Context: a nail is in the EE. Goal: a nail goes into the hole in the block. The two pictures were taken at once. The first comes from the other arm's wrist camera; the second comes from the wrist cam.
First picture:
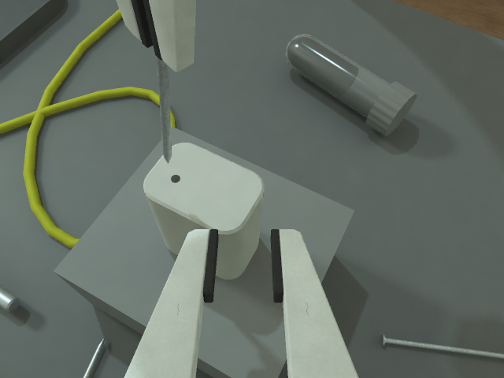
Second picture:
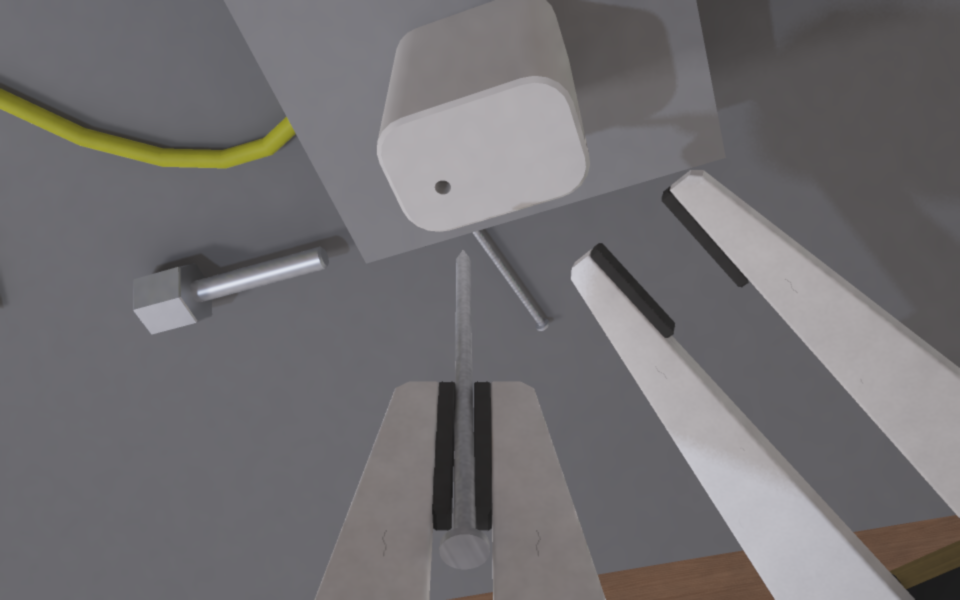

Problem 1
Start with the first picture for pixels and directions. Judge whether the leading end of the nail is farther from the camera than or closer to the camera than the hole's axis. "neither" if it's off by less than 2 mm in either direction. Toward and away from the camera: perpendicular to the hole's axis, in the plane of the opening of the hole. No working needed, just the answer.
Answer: Closer

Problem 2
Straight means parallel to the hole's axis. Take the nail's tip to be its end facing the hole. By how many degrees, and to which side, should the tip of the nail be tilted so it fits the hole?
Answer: 7° to the right

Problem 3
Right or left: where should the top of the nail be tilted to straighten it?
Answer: left

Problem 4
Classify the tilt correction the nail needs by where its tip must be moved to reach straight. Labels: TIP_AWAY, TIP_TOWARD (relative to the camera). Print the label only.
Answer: TIP_AWAY

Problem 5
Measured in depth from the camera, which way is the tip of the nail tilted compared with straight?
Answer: Toward the camera
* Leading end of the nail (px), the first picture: [168, 163]
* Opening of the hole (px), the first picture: [175, 178]
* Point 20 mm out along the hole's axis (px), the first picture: [166, 141]
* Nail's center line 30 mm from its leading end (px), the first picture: [163, 80]
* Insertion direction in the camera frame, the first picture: [-0.03, 0.51, 0.86]
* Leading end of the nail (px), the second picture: [463, 251]
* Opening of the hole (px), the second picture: [442, 187]
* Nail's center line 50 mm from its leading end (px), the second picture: [464, 443]
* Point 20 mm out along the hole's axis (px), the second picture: [438, 249]
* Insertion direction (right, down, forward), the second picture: [0.00, -0.62, 0.78]
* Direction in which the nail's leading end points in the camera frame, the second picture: [-0.02, -0.52, 0.85]
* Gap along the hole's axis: 16.4 mm
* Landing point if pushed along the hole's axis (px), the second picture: [464, 200]
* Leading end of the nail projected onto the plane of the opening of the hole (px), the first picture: [175, 191]

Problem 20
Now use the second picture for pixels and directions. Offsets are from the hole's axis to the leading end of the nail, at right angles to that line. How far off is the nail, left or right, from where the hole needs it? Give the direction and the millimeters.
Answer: 4.2 mm right
